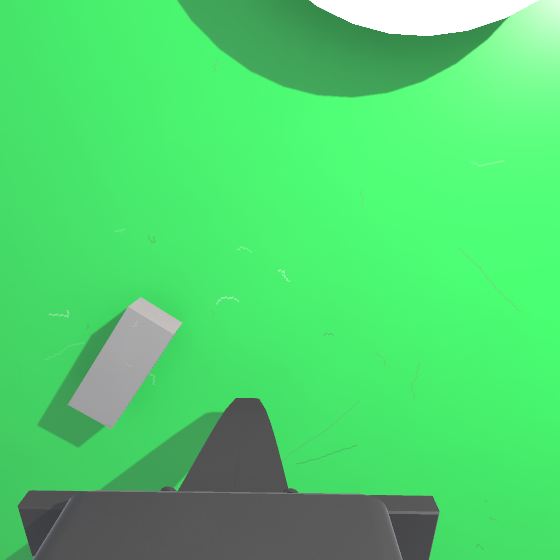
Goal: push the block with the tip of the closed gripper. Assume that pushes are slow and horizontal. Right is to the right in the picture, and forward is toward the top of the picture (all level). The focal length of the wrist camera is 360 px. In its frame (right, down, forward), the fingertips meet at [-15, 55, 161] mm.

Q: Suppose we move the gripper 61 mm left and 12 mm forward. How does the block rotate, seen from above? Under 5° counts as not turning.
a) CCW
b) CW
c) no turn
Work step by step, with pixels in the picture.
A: The push goes from [247, 402] to [108, 378].
In the picture, it goes mostly left.
The center of mass is at [126, 362].
The push's line passes below the center of mass.
Pushing left, below the center of mass, turns it clockwise.
Answer: b
